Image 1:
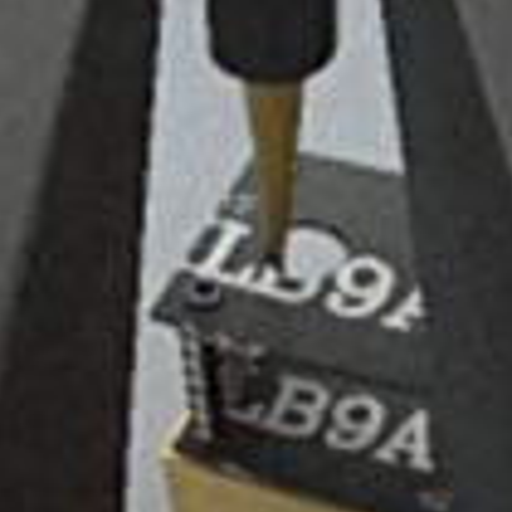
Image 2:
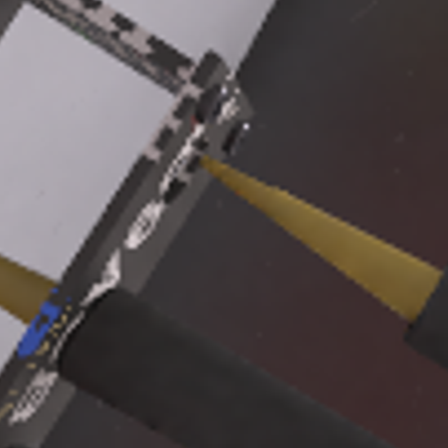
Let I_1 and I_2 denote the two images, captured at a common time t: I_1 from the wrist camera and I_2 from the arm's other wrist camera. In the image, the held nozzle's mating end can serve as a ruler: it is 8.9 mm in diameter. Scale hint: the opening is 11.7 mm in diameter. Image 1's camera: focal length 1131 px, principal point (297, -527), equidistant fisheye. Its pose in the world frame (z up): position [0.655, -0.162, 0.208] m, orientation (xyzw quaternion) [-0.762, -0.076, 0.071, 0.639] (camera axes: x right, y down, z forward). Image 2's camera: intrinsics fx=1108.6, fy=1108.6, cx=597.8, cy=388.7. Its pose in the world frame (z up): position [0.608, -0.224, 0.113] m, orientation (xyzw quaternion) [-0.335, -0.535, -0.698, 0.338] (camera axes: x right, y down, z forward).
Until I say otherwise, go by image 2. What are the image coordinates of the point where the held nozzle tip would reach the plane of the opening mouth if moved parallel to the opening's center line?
(192, 153)
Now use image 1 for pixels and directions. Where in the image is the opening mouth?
(304, 249)
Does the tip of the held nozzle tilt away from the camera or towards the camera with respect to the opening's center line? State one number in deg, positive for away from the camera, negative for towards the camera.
-1
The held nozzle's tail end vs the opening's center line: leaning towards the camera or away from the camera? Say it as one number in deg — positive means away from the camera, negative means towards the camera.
1
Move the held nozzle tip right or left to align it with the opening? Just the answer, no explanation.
right
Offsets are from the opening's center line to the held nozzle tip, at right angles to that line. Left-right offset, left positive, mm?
3.5 mm
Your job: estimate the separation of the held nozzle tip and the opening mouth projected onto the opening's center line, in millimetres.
1.6 mm
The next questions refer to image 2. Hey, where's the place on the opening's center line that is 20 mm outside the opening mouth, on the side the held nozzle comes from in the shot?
(306, 246)
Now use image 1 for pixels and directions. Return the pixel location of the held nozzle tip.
(279, 250)
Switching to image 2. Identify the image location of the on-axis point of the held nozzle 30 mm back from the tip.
(384, 271)
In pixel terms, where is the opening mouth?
(185, 171)
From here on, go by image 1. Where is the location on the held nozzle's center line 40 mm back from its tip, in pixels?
(272, 34)
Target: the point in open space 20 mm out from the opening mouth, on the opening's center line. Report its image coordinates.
(303, 154)
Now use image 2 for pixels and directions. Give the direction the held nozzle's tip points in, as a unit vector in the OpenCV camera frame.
[-0.83, -0.51, -0.22]
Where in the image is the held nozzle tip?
(202, 160)
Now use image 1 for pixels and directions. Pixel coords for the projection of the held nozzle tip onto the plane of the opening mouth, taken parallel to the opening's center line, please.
(279, 257)
